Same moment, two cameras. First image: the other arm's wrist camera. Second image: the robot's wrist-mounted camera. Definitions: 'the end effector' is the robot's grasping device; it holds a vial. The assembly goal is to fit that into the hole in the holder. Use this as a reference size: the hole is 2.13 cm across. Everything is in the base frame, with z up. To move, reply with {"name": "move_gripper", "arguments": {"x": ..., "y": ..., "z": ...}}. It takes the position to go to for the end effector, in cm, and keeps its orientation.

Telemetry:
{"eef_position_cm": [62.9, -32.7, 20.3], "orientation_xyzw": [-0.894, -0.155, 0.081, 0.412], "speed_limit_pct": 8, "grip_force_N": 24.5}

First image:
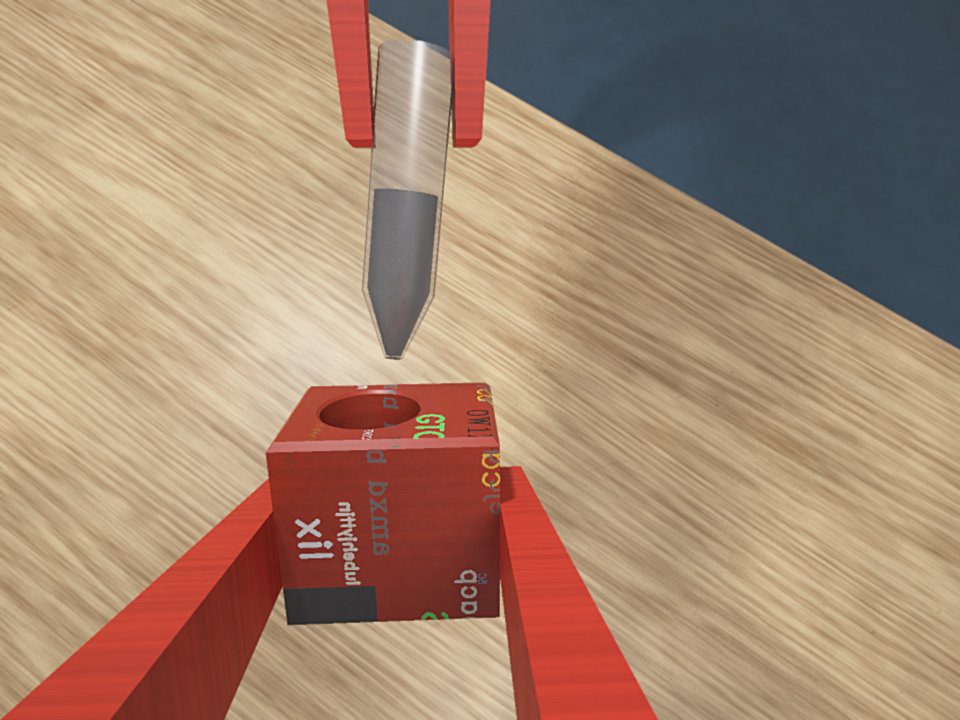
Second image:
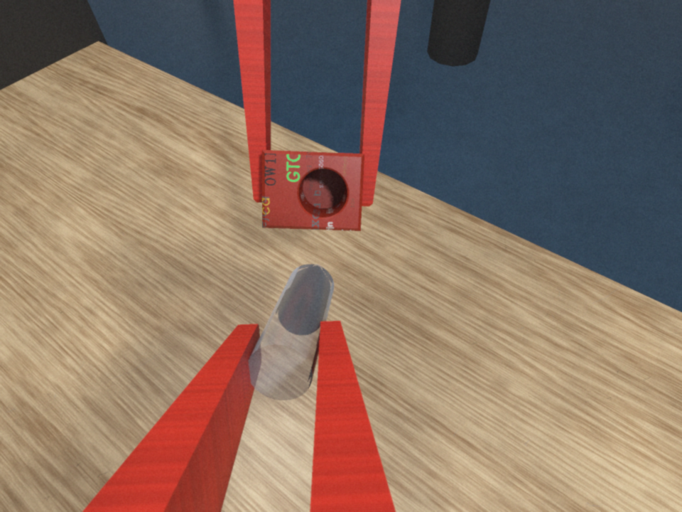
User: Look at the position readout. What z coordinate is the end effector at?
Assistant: 20.3 cm
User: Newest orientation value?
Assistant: [-0.894, -0.155, 0.081, 0.412]
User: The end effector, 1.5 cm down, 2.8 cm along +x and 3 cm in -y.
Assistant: {"name": "move_gripper", "arguments": {"x": 65.7, "y": -35.7, "z": 18.8}}
